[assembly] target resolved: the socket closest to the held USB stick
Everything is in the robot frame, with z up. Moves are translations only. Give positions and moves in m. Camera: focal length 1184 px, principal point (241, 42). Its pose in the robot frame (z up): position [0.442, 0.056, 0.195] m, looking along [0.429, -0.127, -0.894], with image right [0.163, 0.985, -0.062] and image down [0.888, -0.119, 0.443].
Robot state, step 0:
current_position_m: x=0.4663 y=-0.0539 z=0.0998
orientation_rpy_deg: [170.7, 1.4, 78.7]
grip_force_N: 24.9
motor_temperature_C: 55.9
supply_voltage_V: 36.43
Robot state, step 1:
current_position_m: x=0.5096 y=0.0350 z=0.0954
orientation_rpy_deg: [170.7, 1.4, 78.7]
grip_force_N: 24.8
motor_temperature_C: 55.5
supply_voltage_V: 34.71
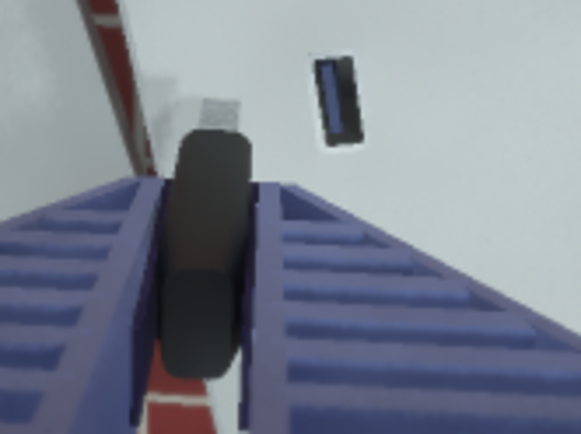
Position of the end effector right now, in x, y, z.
x=0.5096 y=0.0350 z=0.0954
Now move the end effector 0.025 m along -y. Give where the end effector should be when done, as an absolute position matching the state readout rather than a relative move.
x=0.5096 y=0.0100 z=0.0954
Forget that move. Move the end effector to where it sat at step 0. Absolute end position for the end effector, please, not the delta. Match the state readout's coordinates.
x=0.4663 y=-0.0539 z=0.0998
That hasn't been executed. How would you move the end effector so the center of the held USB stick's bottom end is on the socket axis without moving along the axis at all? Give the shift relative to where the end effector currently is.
x=0.0010 y=0.0140 z=0.0000
